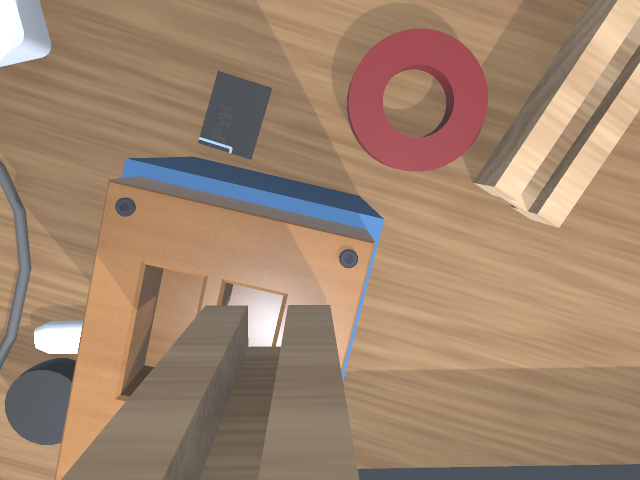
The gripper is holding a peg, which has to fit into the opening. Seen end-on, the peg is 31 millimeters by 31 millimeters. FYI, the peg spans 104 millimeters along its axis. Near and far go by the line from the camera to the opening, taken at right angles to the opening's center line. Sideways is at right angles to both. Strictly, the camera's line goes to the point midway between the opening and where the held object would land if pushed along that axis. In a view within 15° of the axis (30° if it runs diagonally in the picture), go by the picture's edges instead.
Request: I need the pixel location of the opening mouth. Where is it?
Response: (200, 347)

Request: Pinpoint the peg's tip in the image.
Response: (268, 365)

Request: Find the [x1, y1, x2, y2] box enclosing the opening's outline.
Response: [119, 268, 282, 422]

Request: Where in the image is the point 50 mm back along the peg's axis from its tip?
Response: (246, 464)

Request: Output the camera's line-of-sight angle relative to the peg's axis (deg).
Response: 19°

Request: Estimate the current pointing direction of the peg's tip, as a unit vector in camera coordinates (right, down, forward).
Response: [-0.02, -0.10, 0.99]

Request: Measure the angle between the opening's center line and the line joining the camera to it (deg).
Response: 22°

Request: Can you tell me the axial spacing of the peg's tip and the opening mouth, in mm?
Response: 2.7 mm

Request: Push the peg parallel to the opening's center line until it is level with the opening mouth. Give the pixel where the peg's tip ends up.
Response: (269, 362)

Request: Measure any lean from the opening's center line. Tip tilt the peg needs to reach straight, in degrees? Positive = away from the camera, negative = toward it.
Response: -3°

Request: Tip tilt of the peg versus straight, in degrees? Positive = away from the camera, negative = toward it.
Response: +3°

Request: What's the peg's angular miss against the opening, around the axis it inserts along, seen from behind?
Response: 13 degrees counterclockwise

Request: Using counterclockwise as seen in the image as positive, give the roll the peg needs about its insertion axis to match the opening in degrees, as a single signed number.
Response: -13
